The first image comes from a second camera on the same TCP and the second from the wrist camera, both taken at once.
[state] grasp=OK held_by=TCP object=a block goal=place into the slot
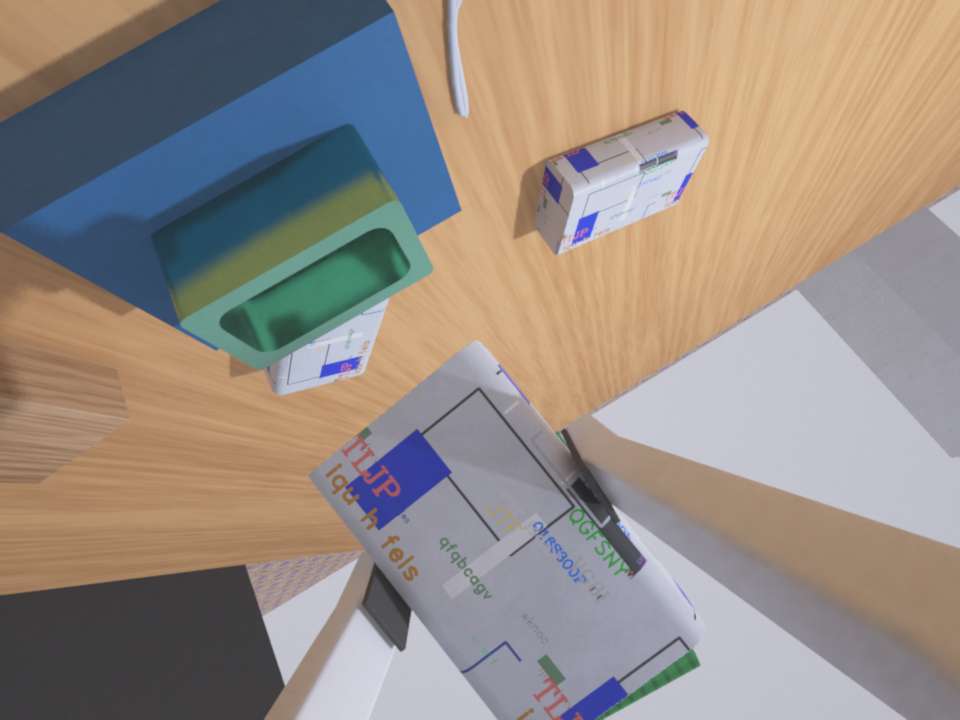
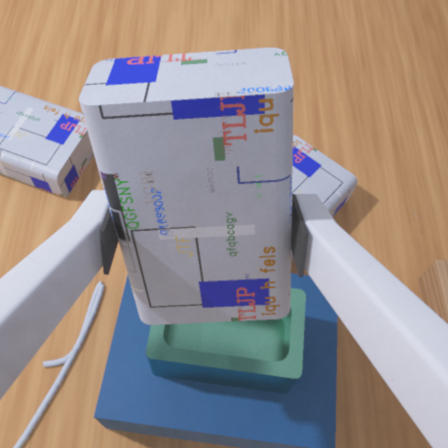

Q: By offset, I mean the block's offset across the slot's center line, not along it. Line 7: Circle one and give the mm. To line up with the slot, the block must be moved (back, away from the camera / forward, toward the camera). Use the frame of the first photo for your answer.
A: Back, away from the camera, 5 mm
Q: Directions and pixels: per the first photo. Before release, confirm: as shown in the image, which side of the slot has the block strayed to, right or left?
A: Right
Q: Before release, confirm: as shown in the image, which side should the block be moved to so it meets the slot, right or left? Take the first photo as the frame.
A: Left
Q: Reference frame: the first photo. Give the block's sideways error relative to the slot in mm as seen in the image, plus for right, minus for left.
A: +5 mm
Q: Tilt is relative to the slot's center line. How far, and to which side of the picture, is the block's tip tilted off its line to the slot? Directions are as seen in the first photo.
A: 12° to the left
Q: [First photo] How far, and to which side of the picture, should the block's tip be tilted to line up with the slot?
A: 12° to the right
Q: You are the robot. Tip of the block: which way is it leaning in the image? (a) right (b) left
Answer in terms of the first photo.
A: b
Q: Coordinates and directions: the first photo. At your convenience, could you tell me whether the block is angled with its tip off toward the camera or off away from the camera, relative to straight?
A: Toward
